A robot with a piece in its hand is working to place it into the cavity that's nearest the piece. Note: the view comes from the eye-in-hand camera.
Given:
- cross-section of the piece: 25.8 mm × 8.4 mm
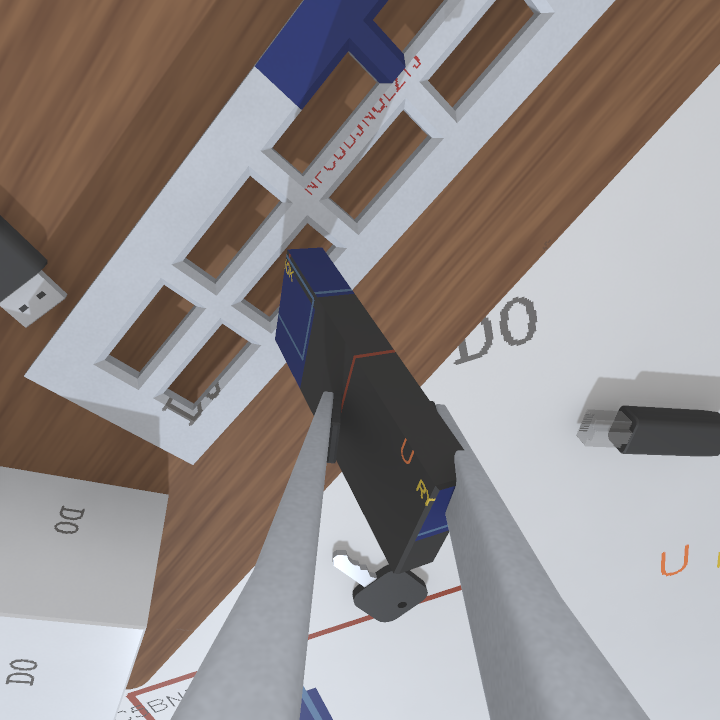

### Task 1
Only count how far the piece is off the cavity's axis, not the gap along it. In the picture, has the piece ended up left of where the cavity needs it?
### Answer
No
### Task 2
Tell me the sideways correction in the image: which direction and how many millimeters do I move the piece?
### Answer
Left, 1.2 mm
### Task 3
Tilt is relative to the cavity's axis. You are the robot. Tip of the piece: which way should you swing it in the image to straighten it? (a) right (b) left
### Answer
a
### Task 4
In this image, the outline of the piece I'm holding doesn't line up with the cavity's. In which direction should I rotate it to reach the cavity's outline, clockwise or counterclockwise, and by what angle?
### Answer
Clockwise, 35°.
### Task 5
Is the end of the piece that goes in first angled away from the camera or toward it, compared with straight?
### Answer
toward
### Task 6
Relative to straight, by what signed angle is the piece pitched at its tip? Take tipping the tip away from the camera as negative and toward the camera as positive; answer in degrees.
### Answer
+17°
